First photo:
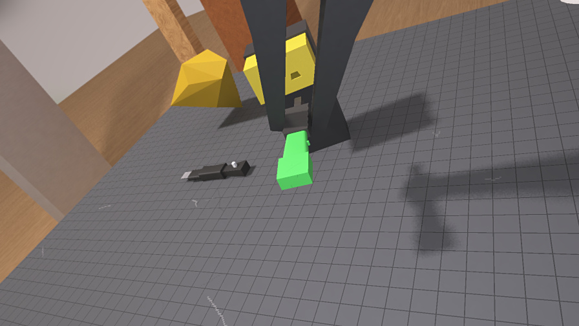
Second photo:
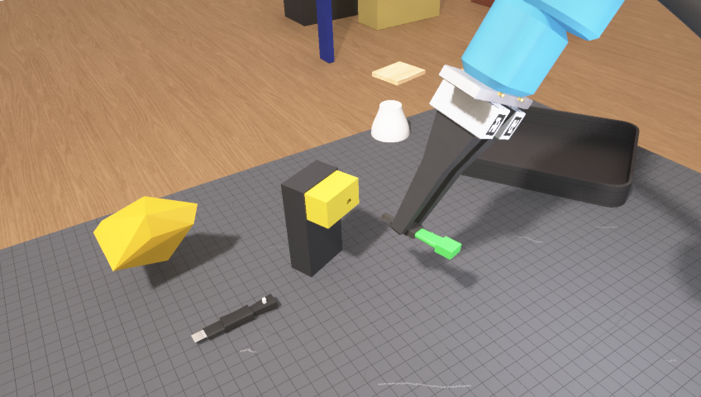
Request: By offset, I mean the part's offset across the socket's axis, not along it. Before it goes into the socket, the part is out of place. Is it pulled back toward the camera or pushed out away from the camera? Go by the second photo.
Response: Pushed out
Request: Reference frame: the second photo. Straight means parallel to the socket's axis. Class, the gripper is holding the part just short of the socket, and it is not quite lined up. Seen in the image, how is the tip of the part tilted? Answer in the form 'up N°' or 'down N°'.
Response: up 5°
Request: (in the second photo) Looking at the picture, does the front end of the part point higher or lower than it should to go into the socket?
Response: higher
